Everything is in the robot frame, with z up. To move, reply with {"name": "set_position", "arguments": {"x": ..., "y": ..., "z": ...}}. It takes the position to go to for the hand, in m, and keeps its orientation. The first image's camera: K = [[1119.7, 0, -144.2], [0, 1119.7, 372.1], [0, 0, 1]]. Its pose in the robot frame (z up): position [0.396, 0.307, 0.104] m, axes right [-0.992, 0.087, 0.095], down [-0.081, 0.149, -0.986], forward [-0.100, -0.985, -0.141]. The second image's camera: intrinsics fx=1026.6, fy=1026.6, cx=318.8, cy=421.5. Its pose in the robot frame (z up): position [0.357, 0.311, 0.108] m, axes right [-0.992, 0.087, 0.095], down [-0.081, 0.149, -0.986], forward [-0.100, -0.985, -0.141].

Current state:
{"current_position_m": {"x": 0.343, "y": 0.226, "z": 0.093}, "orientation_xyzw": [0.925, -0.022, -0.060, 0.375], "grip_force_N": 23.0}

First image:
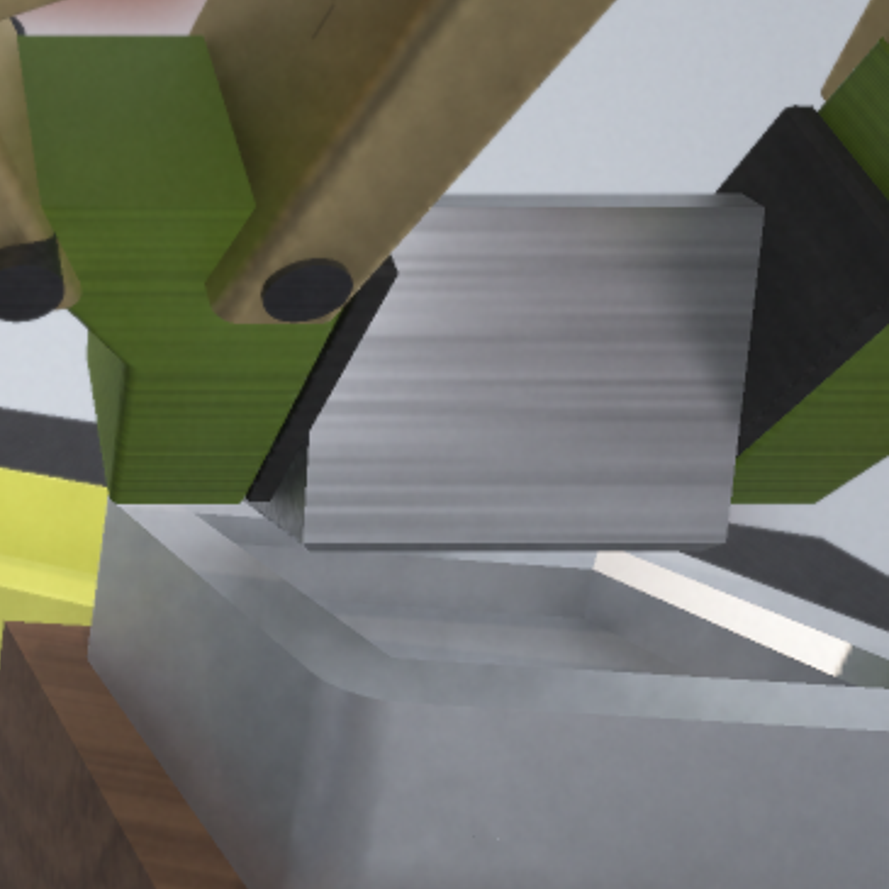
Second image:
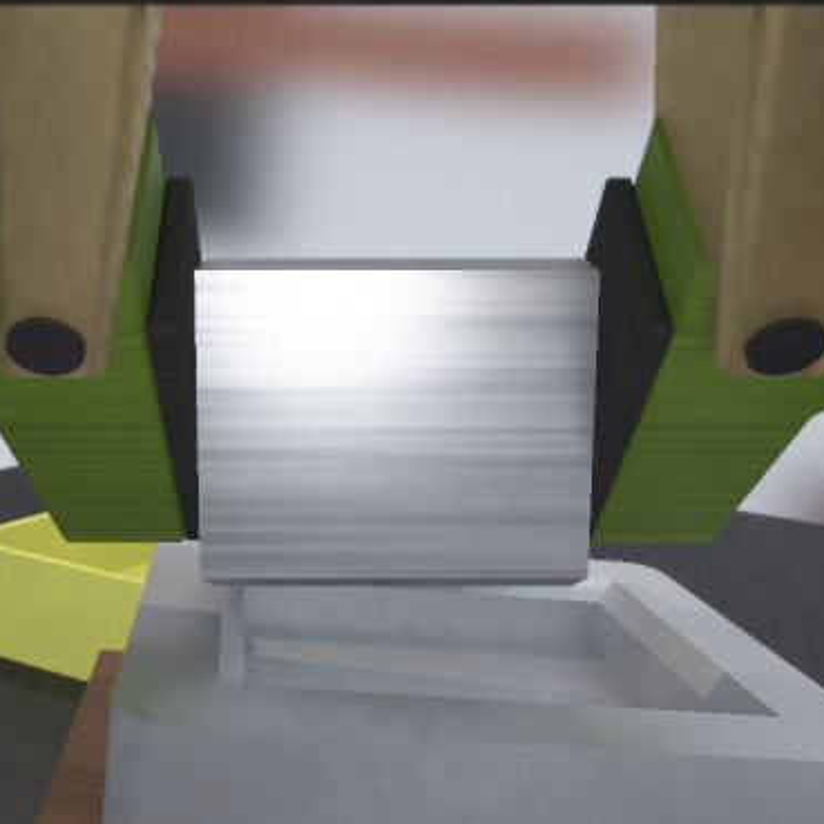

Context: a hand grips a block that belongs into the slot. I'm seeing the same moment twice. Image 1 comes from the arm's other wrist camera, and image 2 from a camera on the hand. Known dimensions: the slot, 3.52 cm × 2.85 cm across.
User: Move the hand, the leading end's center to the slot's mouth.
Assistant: {"name": "set_position", "arguments": {"x": 0.337, "y": 0.229, "z": 0.088}}
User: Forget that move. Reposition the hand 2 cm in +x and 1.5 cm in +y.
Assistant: {"name": "set_position", "arguments": {"x": 0.363, "y": 0.241, "z": 0.093}}
